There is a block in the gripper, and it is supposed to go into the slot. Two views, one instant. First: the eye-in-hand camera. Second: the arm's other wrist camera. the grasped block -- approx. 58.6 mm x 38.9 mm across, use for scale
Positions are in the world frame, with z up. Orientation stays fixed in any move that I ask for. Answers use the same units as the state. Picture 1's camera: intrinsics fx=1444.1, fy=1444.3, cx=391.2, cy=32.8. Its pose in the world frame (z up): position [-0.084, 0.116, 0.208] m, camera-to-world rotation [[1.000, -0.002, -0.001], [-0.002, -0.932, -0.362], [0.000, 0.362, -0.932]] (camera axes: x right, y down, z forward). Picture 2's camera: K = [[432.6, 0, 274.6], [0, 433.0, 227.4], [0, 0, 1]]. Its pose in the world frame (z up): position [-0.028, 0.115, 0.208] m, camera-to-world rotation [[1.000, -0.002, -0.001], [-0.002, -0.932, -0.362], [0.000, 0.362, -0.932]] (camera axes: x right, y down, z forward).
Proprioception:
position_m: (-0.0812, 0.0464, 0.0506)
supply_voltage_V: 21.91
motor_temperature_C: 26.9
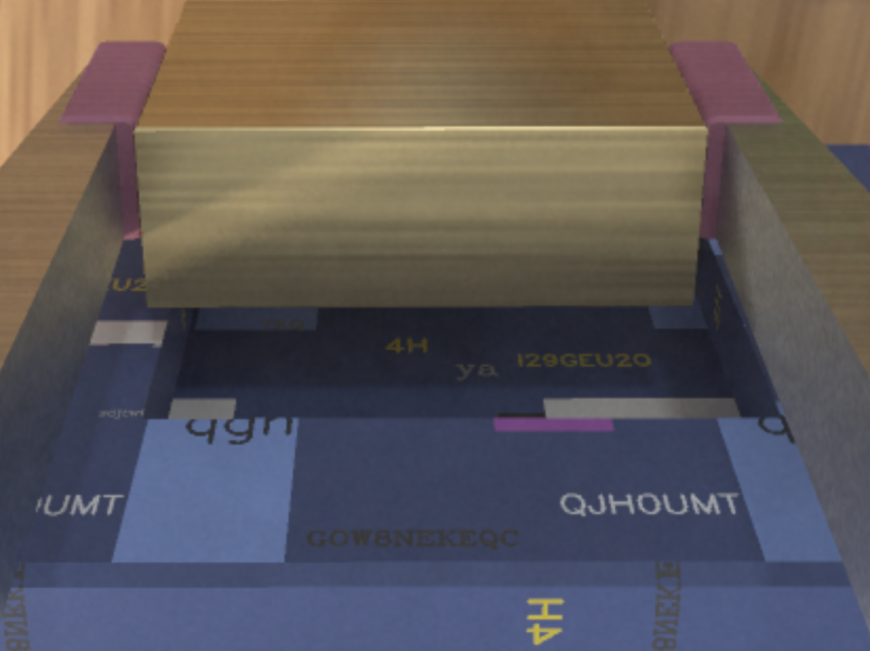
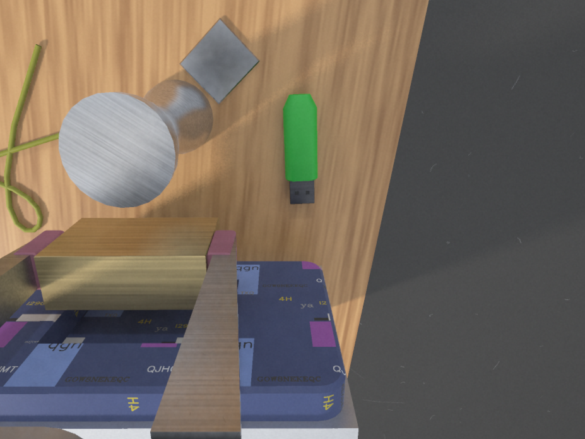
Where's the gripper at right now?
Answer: (-0.0812, 0.0464, 0.0506)

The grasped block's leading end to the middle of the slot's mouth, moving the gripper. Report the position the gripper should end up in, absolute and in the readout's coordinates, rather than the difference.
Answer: (-0.0771, 0.0395, 0.0570)

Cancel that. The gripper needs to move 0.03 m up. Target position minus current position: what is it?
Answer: (0.0000, 0.0000, 0.0300)
